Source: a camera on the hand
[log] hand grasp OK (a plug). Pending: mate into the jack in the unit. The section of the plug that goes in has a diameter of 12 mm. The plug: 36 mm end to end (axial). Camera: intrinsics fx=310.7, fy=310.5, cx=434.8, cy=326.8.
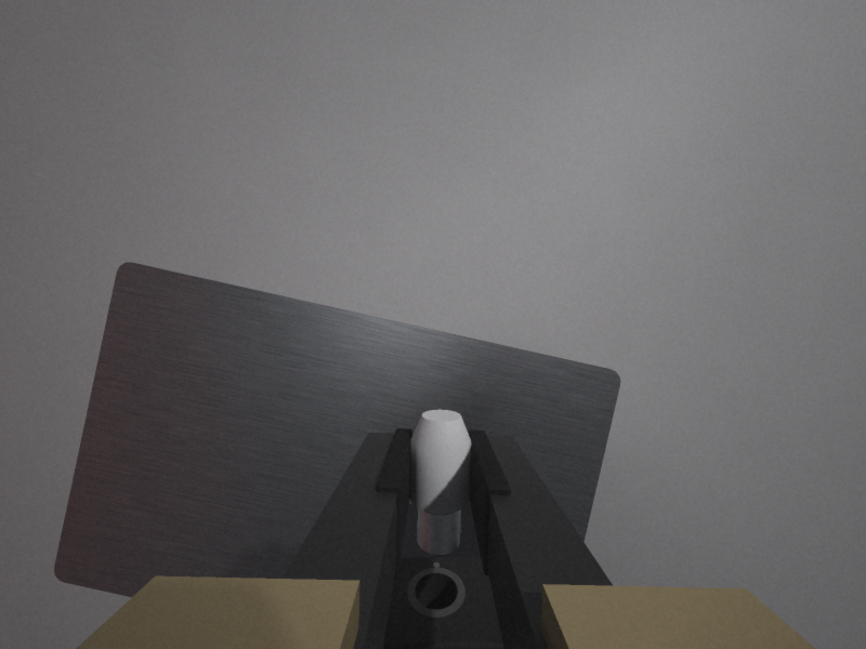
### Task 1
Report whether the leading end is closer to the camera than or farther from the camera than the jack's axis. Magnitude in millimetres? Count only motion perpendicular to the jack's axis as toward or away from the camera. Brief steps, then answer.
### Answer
Leading end at [438, 545], jack at [436, 590]
Gap along the axis ≈ 14.4 mm
Pushed straight in, it lands at [438, 596]
Its miss has a component of 6.1 px closer to the camera
Scale that way ≈ 3.07 px/mm
Offset = 6.1 / 3.07 = 2.0 mm
So: closer, 2.0 mm
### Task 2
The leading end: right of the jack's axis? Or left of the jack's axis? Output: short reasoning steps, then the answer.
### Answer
Leading end at [438, 545], jack at [436, 590]
Gap along the axis ≈ 14.4 mm
Pushed straight in, it lands at [438, 596]
Its miss has a component of 2.2 px right
Scale that way ≈ 3.54 px/mm
Offset = 2.2 / 3.54 = 0.6 mm
So: right
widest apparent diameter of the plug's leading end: 30 px
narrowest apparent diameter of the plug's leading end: 21 px
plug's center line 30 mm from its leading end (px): [441, 438]
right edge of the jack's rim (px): [457, 590]
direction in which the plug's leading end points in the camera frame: [-0.02, 1.00, 0.02]
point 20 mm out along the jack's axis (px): [436, 520]
